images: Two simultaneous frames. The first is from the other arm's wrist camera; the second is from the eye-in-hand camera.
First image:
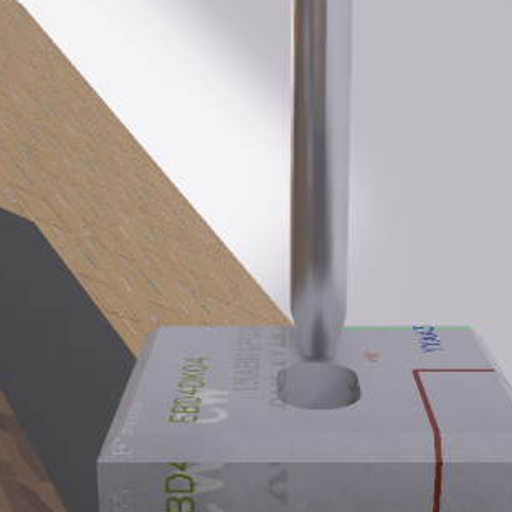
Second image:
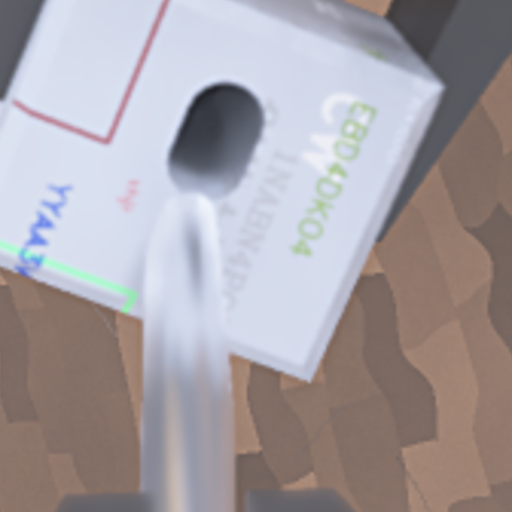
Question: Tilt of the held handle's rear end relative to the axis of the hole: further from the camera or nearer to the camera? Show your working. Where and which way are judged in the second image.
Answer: If it were straight, the held handle would be seen about 17° from end-on
It's seen about 22° from end-on
Its rear end leans 22 - 17 = 5° further from the camera, so its leading end points nearer to the camera
So: further
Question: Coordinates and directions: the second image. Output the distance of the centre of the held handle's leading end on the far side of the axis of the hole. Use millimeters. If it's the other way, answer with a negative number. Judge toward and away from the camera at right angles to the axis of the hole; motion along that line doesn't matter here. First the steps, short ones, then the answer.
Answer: The second image: leading end at (179, 223), hole at (215, 142)
The first image: leading end at (317, 350), hole at (318, 384)
Let g be the gap along the axis, d the offset away from the second image's camera, and s the offset to the right in the second image
s ≈ -4.8 mm
In the second image it looks 6.2 mm out along the axis: 0.26 g + 0.96 d + 0.05 s = 6.2
In the first image it looks 3.4 mm out along the axis: 0.93 g + 0.29 d - 0.22 s = 3.4
Solving: g = 0.5 mm, d = 6.6 mm
So: 6.6
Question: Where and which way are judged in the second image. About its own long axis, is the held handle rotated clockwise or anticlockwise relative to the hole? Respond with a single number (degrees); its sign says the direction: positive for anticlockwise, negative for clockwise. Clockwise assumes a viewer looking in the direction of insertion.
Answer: 4
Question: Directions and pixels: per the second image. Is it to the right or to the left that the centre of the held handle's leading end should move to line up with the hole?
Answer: right
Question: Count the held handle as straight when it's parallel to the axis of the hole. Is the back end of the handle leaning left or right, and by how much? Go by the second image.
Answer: Left, 3°
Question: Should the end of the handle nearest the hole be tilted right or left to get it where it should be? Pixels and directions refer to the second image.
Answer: left
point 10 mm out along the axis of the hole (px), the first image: (319, 276)
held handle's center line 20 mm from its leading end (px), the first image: (319, 139)
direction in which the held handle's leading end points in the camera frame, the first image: [0.00, 0.97, 0.24]
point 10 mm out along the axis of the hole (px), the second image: (224, 171)
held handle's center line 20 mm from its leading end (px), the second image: (182, 314)
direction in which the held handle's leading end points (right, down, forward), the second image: [-0.02, -0.34, 0.94]
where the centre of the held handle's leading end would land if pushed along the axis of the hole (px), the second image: (179, 222)
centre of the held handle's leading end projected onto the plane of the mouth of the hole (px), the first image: (317, 354)
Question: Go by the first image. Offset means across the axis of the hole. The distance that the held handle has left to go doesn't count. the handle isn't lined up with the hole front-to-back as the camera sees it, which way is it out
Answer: back, away from the camera
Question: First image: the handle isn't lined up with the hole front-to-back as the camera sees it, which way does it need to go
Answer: forward, toward the camera
